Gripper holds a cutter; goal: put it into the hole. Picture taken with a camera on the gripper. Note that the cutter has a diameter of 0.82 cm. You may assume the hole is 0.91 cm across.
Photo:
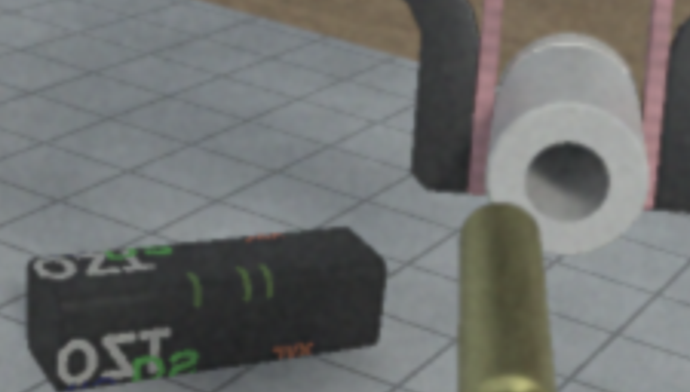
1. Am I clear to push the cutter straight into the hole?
Not yet. Swing the cutter's rear end 3° to the left, pivoting on its leading end. Move the cutter 6.7 mm to the right and 1.6 mm toward the viewer. Then push it straight in.

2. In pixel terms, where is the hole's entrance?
(567, 182)

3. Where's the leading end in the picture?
(500, 236)

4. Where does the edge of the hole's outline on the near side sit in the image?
(569, 141)

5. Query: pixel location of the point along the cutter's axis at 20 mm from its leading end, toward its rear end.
(503, 327)

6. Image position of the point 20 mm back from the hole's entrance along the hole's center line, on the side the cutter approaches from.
(567, 257)

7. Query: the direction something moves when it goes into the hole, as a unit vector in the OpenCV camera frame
[0.04, -0.47, 0.88]

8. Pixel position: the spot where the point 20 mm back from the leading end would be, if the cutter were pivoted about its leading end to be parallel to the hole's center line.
(492, 324)

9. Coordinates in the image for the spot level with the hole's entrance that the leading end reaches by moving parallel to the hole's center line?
(504, 193)

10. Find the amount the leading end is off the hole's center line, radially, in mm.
6.8
